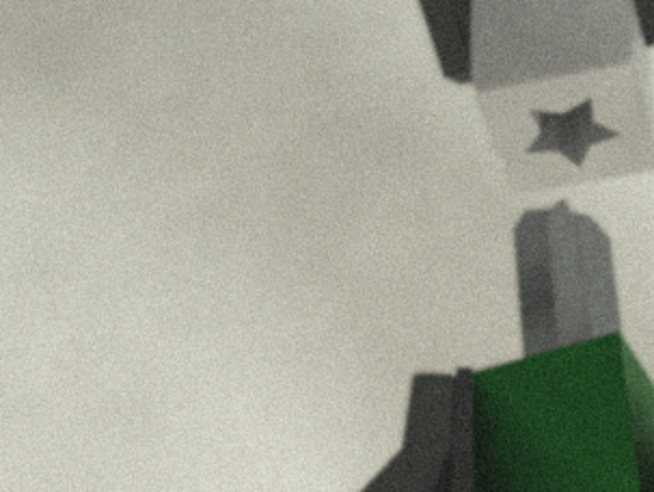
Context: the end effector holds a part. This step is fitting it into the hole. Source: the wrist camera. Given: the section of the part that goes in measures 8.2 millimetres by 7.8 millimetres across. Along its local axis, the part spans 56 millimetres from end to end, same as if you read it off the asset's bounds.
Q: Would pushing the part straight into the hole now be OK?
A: Not yet. Tilt the part's tail end 3° left, pivoting on its tip. Twist it 8° clockwise, as seen from its tail end. Shift the part 2 mm right and 4 mm farther from the camera. Then guide it straight in.

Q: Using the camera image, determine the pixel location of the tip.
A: [555, 219]

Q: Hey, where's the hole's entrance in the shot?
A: [569, 133]

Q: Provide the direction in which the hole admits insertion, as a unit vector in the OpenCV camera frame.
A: [0.00, -0.83, 0.56]

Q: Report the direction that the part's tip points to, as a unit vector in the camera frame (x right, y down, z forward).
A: [-0.05, -0.84, 0.54]

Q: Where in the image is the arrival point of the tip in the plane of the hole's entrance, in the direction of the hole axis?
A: [550, 104]
